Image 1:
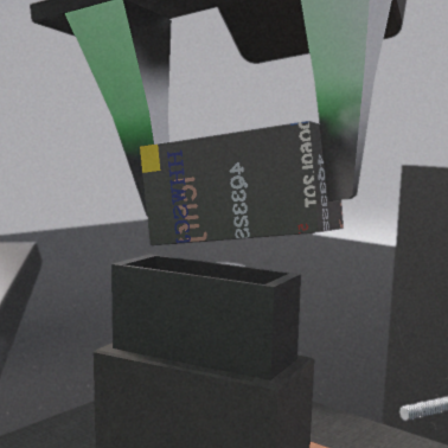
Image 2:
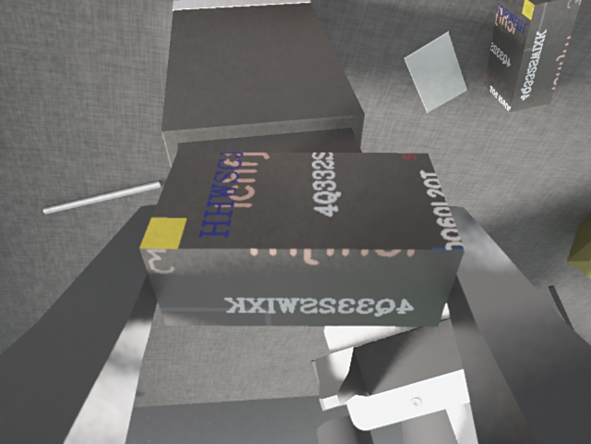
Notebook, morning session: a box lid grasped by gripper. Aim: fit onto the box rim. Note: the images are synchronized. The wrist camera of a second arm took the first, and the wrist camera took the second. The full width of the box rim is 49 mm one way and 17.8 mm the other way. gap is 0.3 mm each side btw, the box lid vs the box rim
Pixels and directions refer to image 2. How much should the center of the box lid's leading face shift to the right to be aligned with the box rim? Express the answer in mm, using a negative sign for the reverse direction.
-6.8
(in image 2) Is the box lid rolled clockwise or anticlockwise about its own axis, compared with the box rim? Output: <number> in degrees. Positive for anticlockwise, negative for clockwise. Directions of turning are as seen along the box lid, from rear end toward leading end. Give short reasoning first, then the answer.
Across its leading end, its midline runs from (186, 191) to (418, 191)
Matched to the box rim, that would run from (186, 191) to (418, 191)
So it's rolled about 0°
Answer: 0
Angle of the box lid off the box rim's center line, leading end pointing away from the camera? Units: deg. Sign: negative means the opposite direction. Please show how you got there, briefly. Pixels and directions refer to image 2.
If it were straight, the box lid would be seen about 43° from end-on
It's seen about 38° from end-on
Its rear end leans 43 - 38 = 5° nearer to the camera, so its leading end points further from the camera
Answer: +5
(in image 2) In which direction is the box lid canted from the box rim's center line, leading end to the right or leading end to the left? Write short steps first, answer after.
Leading end at (302, 191)
20 mm back along its center line: (301, 256)
If it were straight, that would be at (319, 259)
The difference has a component of 16.4 px to the left
At about 5.23 px/mm, that's 16.4 / 5.23 = 3.1 mm
Its rear end leans asin(3.1 / 20) = 9° that way, so its leading end points to the right
Answer: Right
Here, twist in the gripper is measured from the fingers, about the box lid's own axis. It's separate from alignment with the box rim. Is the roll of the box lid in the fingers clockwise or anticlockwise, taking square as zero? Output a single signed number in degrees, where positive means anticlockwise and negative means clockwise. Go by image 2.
0
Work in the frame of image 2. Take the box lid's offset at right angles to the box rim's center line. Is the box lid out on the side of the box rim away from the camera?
No
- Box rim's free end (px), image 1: (205, 268)
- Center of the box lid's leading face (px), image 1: (246, 237)
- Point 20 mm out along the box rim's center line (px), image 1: (206, 195)
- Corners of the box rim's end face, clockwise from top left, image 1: (111, 264), (149, 254), (301, 273), (274, 287)
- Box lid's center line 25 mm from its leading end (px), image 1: (238, 149)
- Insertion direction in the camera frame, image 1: [-0.04, 0.98, 0.20]
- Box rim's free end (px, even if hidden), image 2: (278, 217)
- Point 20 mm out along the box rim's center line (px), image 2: (290, 279)
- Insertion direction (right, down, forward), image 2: [-0.16, -0.71, 0.69]
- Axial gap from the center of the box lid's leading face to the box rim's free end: 7.2 mm
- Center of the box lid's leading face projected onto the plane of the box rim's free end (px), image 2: (297, 171)
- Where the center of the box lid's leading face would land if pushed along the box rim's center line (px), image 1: (246, 262)
